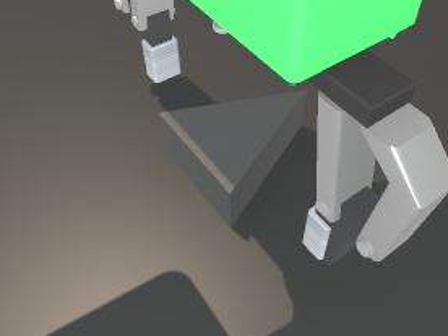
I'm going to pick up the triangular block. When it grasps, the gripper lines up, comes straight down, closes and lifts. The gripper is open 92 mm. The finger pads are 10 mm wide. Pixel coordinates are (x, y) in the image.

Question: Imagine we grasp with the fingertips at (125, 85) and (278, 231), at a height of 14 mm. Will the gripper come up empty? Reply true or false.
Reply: false
